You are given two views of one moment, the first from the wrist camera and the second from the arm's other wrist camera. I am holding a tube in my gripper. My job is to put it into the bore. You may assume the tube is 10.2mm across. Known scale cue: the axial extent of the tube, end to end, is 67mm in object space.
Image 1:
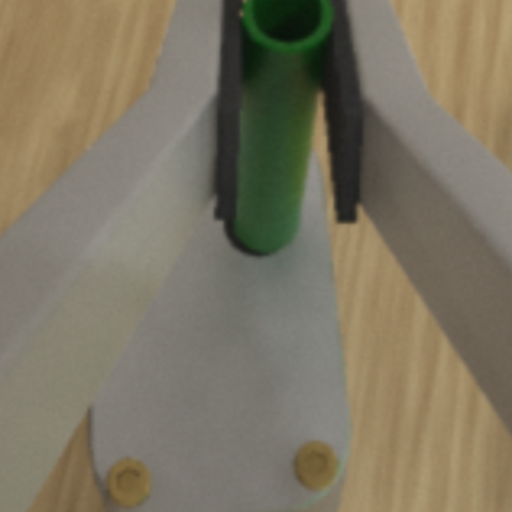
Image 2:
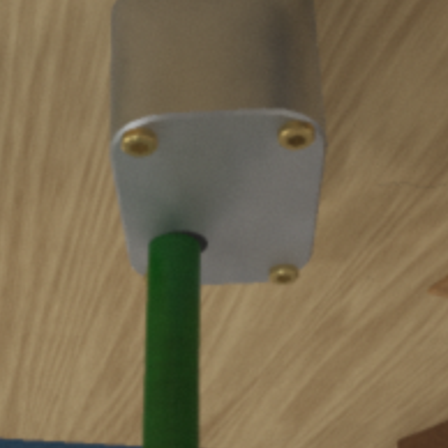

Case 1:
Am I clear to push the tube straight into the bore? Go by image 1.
Not yet. Swing the tube's rear end 2.3 degrees away from the camera, pivoting on its tip. Shift the tube 1 mm left. Then slide it straight in.
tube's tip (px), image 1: (266, 218)
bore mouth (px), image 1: (258, 222)
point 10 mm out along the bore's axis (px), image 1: (258, 195)
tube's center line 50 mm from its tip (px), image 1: (281, 74)
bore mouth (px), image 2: (180, 244)
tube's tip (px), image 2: (174, 247)
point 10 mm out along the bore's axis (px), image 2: (181, 290)
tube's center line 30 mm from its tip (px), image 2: (171, 389)
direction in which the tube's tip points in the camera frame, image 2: [0.02, -0.89, 0.46]
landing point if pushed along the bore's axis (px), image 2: (174, 245)
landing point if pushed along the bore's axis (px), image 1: (266, 219)
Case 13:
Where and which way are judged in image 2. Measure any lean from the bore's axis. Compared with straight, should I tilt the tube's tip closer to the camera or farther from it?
Closer to the camera.
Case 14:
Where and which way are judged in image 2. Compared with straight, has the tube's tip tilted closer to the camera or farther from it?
Farther from the camera.
